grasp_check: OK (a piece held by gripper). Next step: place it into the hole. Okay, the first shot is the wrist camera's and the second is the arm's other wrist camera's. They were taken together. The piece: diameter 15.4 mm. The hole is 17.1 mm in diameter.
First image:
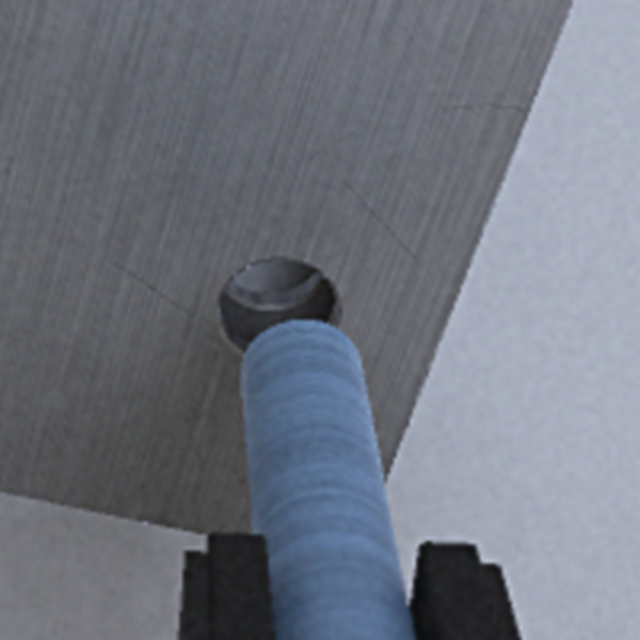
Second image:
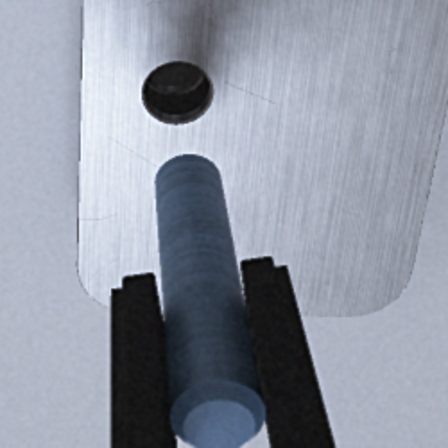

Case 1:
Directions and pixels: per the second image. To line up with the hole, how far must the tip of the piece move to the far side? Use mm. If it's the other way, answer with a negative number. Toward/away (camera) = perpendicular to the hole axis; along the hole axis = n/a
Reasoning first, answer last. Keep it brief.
The second image: tip at (187, 177), hole at (177, 93)
The first image: tip at (299, 362), hole at (278, 312)
Let g be the gap along the axis, d the offset away from the second image's camera, and s the offset to the right in the second image
s ≈ -0.3 mm
In the second image it looks 19.5 mm out along the axis: 0.48 g + 0.87 d = 19.5
In the first image it looks 6.6 mm out along the axis: 0.53 g - 0.83 d - 0.17 s = 6.6
Solving: g = 25.5 mm, d = 8.4 mm
Answer: -8.4

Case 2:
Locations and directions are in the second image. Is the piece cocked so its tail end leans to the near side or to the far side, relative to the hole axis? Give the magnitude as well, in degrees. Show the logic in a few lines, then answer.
If it were straight, the piece would be seen about 34° from end-on
It's seen about 34° from end-on
Its tail end leans 34 - 34 = 0°
Answer: 0 degrees

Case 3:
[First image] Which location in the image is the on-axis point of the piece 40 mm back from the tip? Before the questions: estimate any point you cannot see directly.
(328, 574)

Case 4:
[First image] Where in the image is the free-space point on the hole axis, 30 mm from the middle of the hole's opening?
(292, 436)

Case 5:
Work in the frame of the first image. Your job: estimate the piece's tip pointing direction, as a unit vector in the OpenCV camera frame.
[-0.01, -0.41, 0.91]

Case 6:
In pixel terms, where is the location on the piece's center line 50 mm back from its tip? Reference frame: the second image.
(207, 334)

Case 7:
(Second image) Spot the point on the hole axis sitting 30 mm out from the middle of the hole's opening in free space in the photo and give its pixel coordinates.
(186, 158)

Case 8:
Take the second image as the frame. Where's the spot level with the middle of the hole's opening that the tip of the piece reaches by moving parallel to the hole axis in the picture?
(180, 121)

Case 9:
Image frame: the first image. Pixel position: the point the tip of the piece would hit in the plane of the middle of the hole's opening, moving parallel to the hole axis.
(286, 263)
